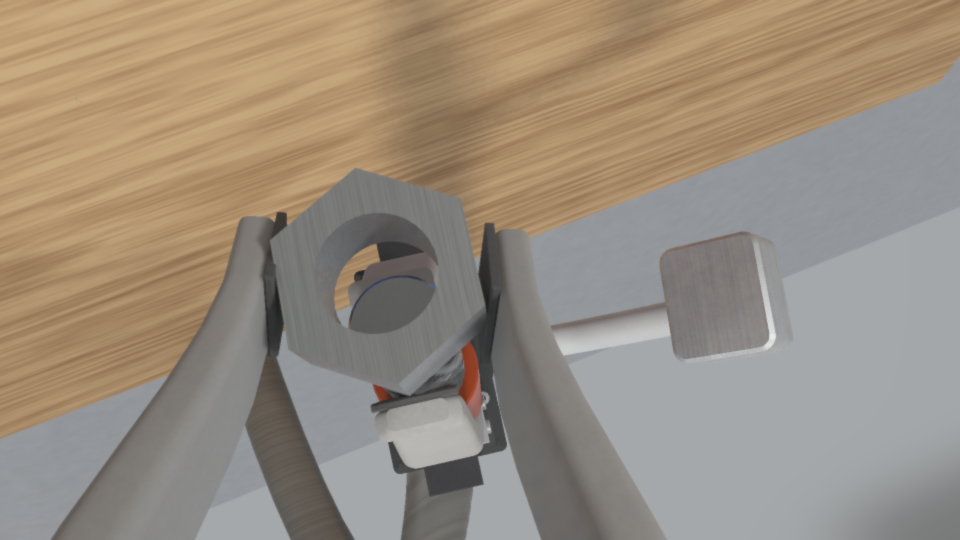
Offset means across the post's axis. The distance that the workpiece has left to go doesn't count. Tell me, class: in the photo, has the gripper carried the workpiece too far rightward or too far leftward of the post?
It has carried it too far leftward.

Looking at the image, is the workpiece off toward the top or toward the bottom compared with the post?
It's off toward the top of the image.

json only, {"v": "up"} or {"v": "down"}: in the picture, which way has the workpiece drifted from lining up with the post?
{"v": "up"}
